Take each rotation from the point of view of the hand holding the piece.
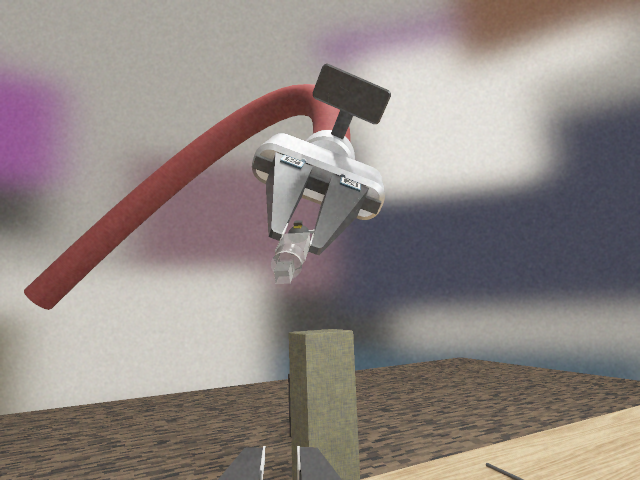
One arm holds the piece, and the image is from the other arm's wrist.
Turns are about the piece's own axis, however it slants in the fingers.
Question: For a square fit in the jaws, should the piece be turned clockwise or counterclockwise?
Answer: counterclockwise
